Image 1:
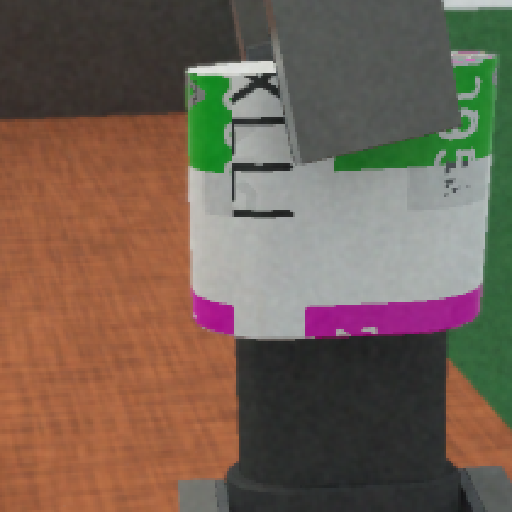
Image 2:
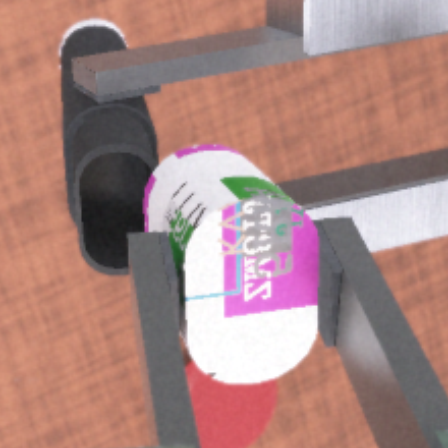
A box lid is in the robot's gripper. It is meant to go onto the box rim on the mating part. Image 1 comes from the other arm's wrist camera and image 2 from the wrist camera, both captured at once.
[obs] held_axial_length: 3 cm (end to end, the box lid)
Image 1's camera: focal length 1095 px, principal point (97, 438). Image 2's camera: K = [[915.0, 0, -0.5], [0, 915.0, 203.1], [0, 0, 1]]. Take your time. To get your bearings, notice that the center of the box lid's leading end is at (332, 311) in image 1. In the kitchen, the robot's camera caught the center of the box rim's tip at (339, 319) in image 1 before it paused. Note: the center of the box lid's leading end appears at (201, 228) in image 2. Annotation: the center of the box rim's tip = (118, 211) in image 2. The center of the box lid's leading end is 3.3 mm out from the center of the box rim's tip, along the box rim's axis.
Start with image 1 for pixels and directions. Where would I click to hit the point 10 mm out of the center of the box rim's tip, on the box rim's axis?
(338, 247)

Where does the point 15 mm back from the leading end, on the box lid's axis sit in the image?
(335, 190)

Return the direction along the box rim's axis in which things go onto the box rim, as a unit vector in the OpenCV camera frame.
[0.06, 0.97, 0.23]

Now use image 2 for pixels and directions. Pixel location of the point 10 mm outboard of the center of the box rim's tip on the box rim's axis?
(121, 231)

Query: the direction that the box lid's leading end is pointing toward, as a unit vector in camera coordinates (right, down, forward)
[-0.09, -0.35, 0.93]

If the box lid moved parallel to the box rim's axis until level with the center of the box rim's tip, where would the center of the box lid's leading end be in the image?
(199, 221)

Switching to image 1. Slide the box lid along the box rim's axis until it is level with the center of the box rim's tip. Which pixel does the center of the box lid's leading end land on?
(332, 337)

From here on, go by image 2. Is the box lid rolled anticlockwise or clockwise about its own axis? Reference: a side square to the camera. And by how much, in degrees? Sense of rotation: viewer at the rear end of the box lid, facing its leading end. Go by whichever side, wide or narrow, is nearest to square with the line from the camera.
clockwise, 32°

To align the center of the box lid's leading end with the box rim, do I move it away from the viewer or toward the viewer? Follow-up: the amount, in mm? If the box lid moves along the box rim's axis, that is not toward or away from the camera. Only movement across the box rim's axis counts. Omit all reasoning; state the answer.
toward, 6.7 mm

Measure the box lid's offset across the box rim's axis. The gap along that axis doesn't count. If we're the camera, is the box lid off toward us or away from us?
away from us

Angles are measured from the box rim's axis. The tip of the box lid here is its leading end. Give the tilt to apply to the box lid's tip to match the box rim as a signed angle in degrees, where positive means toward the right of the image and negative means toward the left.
+8°

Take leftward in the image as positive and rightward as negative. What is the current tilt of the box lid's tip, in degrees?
8°

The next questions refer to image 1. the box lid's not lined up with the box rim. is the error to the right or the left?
to the left

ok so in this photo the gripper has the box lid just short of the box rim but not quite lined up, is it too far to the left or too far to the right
too far to the left
